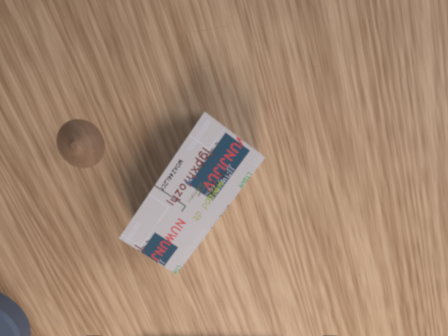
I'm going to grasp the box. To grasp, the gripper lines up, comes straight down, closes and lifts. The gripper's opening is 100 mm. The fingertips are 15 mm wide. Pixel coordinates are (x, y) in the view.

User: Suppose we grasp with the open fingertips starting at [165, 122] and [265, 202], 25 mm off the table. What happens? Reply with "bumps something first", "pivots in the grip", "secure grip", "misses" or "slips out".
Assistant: secure grip
